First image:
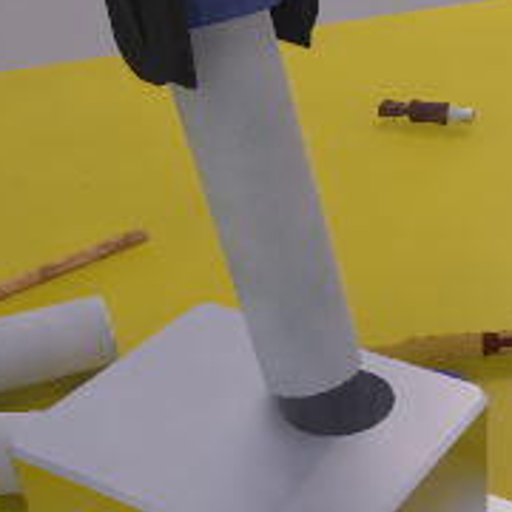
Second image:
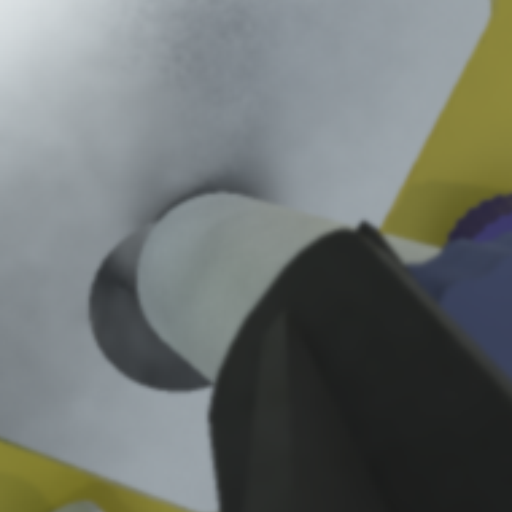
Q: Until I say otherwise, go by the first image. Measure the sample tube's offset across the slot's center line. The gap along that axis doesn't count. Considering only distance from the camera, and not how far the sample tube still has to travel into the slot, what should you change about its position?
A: Move it closer to the camera

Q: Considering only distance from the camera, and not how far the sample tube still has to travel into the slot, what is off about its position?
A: It is too far from the camera

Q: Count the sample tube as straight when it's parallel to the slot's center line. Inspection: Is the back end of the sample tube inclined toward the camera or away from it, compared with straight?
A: The back end is inclined 10.6° away from the camera.

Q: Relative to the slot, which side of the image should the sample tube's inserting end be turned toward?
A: Left

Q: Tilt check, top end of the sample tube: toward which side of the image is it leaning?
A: Left

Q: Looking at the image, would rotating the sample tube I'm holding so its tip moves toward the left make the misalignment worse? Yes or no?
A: No

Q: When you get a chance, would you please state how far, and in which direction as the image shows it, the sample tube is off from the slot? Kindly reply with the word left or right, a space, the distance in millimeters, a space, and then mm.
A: left 5 mm
